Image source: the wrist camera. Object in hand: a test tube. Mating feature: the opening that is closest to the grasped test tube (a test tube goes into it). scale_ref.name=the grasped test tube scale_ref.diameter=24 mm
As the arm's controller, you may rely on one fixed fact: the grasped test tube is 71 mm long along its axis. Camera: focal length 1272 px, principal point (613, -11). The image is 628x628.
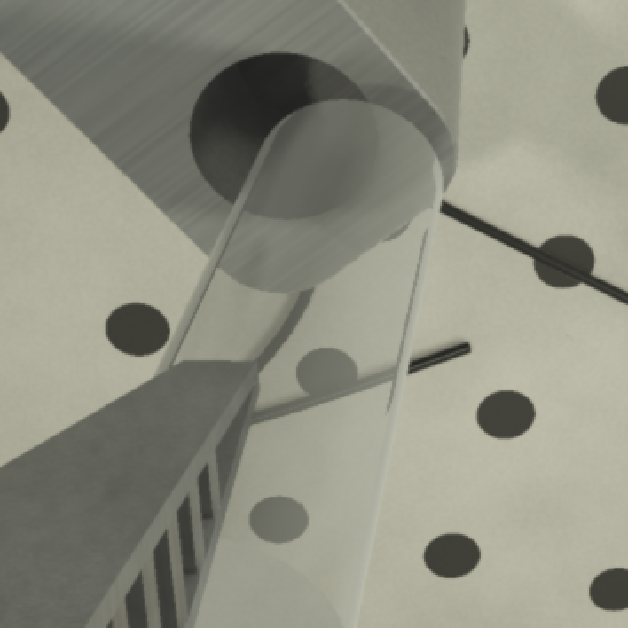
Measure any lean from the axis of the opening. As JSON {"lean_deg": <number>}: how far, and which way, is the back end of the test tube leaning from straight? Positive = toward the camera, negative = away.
{"lean_deg": -5}
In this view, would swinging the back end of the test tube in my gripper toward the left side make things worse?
Yes
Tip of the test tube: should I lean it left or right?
Left.
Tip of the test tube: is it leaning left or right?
Right.
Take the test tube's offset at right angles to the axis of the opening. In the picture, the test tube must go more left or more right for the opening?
More left
